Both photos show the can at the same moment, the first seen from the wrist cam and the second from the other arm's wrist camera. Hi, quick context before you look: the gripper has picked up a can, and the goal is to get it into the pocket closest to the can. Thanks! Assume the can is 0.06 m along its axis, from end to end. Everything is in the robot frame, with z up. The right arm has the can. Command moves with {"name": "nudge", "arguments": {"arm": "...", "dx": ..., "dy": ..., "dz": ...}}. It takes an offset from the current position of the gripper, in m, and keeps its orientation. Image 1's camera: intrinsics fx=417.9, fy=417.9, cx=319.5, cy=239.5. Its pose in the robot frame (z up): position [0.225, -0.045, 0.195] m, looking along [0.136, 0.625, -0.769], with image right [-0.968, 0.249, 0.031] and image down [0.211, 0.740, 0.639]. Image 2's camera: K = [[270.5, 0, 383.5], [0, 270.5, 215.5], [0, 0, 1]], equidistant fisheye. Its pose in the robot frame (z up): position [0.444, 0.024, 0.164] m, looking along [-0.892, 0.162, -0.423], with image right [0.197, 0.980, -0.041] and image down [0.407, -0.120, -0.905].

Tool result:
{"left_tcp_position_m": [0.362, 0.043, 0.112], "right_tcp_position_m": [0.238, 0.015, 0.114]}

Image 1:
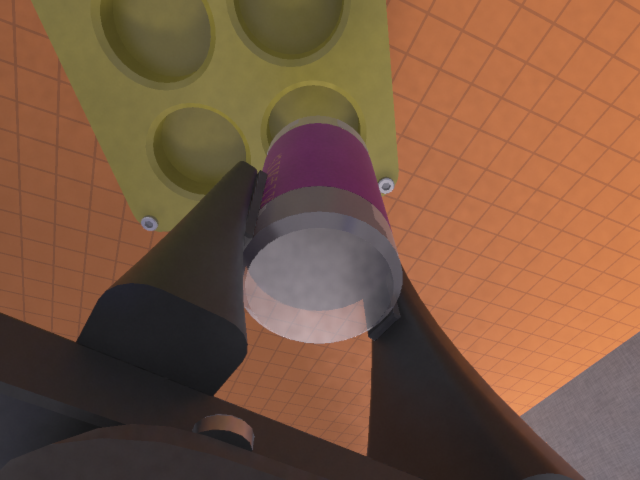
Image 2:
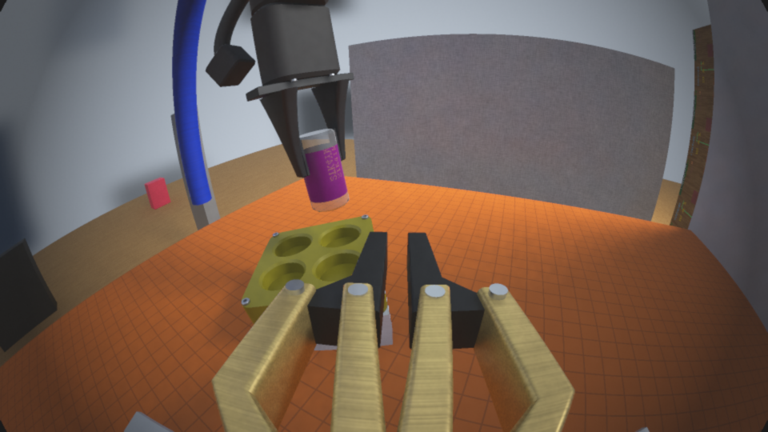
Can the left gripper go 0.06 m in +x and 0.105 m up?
{"name": "nudge", "arguments": {"arm": "left", "dx": 0.060, "dy": 0.000, "dz": 0.105}}
